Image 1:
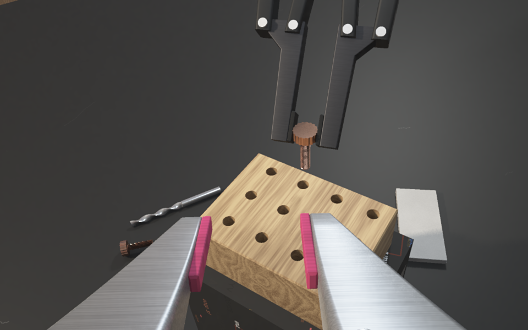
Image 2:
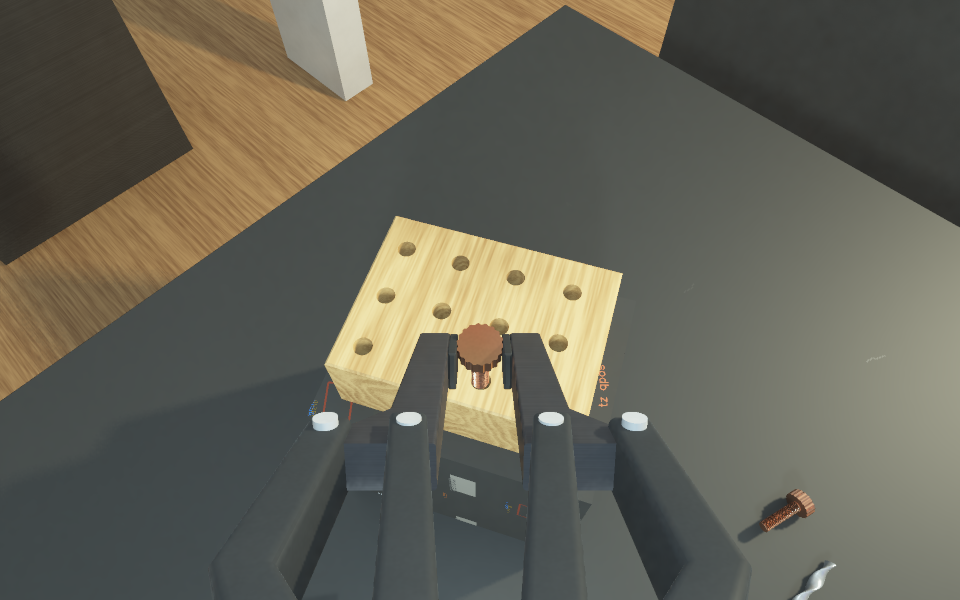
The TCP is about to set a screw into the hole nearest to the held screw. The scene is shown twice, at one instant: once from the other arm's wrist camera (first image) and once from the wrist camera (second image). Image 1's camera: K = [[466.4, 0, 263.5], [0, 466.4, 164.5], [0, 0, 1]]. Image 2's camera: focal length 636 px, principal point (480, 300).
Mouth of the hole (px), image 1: (303, 184)
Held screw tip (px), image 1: (305, 166)
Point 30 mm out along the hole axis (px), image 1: (302, 141)
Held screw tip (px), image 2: (480, 381)
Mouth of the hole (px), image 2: (480, 380)
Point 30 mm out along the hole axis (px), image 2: (481, 334)
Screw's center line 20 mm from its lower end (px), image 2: (480, 351)
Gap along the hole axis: 9.2 mm
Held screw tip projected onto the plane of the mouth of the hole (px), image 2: (480, 393)
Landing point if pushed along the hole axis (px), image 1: (305, 179)

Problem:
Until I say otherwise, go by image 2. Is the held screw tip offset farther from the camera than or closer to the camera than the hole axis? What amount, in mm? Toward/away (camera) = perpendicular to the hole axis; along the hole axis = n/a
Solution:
Closer, 4.2 mm

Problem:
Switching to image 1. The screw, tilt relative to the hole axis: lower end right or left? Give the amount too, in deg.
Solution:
0 degrees
